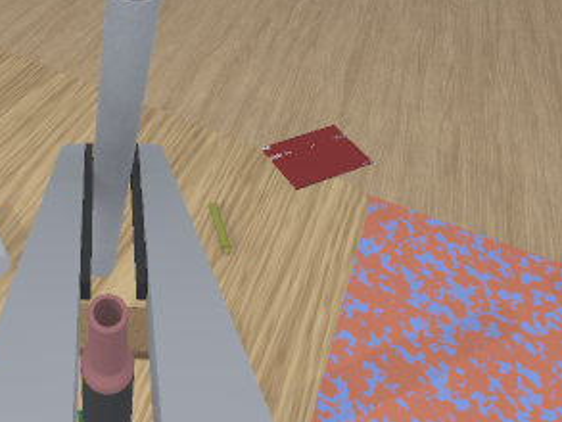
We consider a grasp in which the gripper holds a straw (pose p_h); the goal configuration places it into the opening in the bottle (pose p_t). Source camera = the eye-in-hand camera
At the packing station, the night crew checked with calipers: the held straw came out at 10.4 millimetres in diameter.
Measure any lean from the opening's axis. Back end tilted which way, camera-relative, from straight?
Toward the camera.

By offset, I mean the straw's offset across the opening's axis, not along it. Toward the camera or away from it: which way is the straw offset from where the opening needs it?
Away

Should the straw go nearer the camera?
Yes

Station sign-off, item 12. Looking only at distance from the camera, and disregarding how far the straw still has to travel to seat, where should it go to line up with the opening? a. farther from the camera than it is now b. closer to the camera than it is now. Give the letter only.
b

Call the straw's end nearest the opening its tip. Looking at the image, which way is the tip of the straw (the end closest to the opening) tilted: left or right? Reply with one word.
left

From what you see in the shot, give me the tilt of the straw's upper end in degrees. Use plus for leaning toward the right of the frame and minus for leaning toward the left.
2.9°

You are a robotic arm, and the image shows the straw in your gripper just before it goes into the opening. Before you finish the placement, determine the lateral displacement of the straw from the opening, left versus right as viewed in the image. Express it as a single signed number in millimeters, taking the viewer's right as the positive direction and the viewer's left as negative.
-3 mm
